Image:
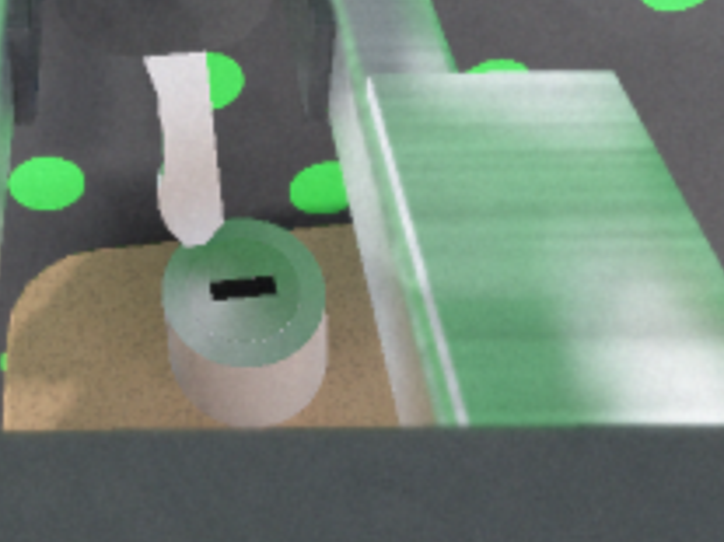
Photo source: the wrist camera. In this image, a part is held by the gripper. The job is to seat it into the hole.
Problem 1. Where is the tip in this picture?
(193, 238)
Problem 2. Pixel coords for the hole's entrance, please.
(243, 288)
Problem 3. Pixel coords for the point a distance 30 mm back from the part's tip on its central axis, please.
(169, 27)
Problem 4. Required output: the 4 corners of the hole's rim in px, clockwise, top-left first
(209, 281), (274, 275), (277, 294), (211, 301)
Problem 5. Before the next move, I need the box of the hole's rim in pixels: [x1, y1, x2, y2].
[209, 275, 277, 301]
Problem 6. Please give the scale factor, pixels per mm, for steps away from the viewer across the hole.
7.8
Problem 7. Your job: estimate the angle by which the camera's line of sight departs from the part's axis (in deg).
46°
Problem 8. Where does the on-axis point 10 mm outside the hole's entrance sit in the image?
(239, 232)
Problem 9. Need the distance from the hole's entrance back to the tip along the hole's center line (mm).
4 mm
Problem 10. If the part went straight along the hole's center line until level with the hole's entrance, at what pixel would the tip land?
(196, 261)
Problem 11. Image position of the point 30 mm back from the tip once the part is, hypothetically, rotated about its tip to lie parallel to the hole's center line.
(175, 53)
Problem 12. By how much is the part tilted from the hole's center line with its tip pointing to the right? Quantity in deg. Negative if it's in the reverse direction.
1
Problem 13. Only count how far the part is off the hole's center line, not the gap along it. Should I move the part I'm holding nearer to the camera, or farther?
I should move it nearer.
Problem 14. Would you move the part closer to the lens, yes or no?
Yes
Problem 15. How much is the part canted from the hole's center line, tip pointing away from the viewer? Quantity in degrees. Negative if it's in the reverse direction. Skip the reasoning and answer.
-8
